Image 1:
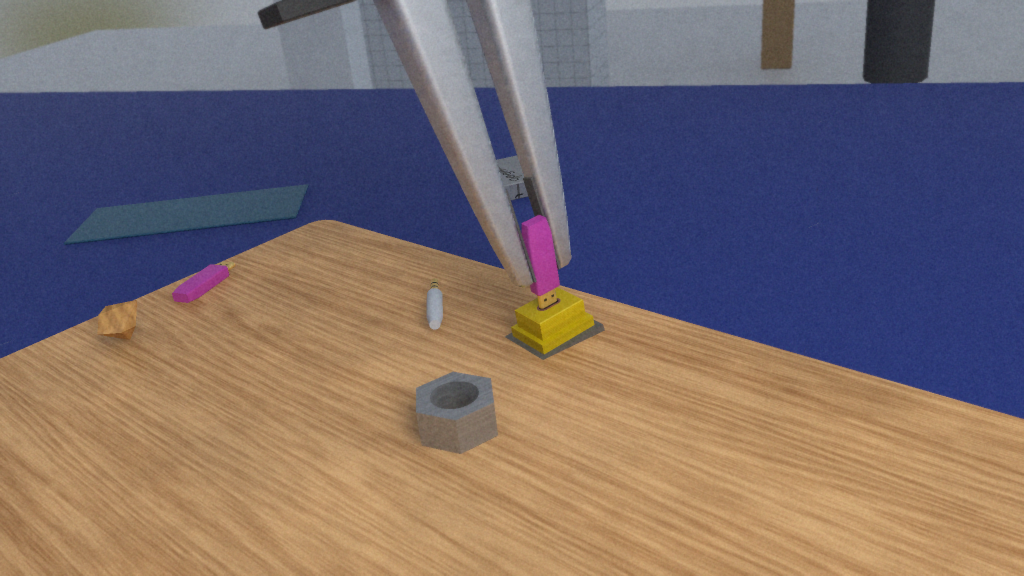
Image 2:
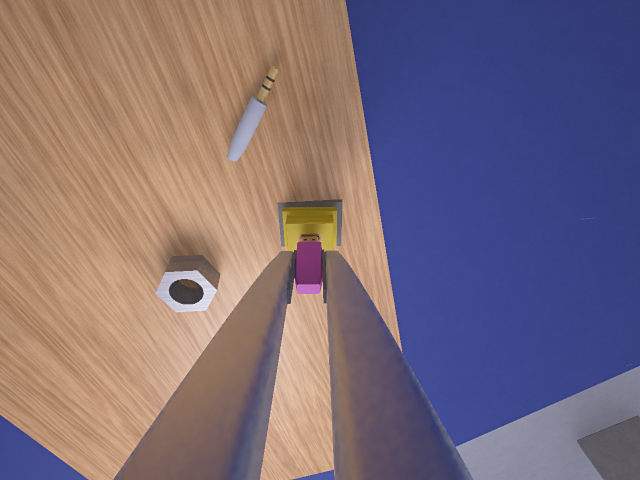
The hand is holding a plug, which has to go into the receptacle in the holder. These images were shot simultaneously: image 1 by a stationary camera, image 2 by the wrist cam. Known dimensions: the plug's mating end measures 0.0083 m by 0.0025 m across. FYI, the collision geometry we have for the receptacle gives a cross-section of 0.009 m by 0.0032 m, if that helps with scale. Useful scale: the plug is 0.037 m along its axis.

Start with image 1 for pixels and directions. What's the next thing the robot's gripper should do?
It's lined up and straight, so slide it straight in.
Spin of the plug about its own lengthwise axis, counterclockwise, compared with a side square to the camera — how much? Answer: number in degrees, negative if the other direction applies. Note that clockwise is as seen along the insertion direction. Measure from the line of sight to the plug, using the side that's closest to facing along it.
33.9
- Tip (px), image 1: x=548, y=304
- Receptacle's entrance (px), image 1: x=548, y=304
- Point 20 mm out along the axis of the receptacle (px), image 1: x=540, y=259
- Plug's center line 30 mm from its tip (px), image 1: x=536, y=236
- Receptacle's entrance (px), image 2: x=310, y=238
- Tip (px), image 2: x=309, y=238
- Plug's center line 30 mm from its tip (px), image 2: x=308, y=278
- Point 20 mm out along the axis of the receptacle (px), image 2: x=309, y=263
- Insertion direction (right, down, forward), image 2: [-0.01, -0.54, 0.84]
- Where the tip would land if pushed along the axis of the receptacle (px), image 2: x=309, y=238
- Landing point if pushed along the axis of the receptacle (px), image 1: x=548, y=304
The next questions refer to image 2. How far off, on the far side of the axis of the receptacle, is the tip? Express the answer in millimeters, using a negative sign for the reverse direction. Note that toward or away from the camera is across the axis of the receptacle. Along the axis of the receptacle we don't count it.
-0.1
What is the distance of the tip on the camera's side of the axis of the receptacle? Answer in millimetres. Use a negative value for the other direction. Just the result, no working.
0.1
